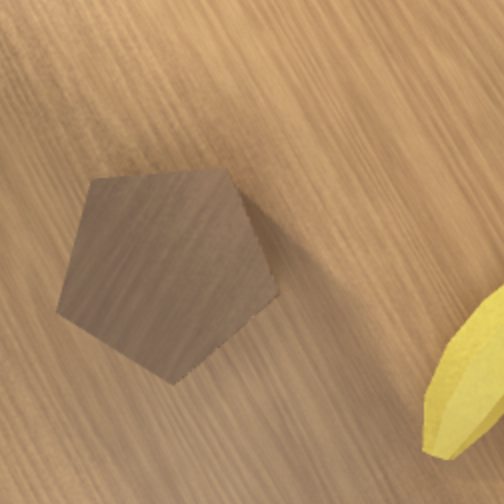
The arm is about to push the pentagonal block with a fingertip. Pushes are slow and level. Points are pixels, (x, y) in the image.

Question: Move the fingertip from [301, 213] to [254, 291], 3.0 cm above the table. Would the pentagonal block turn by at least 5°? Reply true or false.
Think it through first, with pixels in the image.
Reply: In the image, it goes mostly down.
The center of mass is at [174, 268].
The push's line passes right of the center of mass.
Pushing down, right of the center of mass, turns it clockwise.
Answer: true
